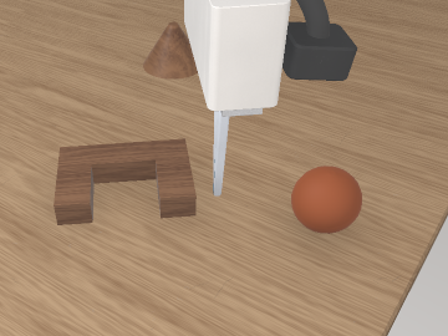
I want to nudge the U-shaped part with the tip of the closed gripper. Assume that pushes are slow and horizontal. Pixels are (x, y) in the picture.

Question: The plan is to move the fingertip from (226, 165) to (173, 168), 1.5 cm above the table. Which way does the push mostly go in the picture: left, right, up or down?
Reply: left

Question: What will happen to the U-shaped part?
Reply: It slides along with almost no turn.
